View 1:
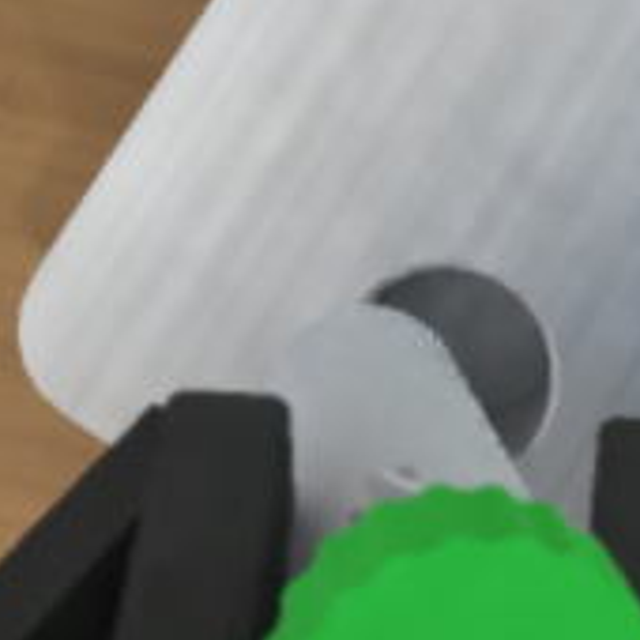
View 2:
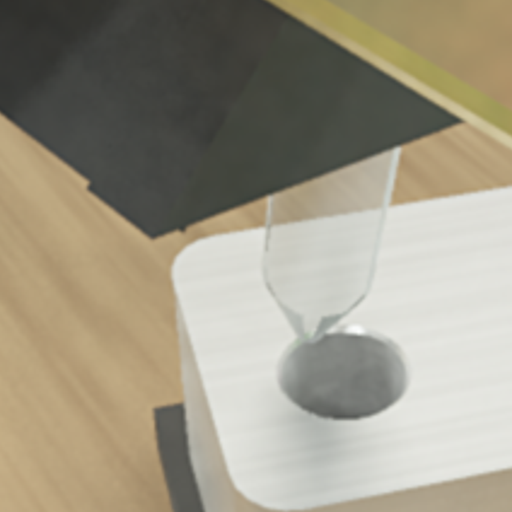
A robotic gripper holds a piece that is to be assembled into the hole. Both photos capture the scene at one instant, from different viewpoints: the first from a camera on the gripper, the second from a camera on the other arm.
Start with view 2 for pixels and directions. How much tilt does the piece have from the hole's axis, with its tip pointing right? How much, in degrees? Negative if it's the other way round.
-6

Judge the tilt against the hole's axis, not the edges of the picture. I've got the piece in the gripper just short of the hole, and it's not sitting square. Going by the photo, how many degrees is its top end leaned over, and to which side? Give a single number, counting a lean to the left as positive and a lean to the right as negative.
-6°

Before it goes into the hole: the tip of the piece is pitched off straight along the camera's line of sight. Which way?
Away from the lens

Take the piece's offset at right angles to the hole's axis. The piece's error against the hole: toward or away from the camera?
Away

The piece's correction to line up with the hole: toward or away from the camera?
Toward
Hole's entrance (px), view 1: [445, 377]
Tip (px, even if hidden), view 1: [350, 370]
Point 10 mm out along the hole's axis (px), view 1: [432, 404]
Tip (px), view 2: [308, 332]
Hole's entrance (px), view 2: [343, 371]
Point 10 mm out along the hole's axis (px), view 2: [345, 300]
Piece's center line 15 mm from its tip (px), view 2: [322, 239]
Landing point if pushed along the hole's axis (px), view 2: [308, 342]
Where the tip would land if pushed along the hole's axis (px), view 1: [353, 366]
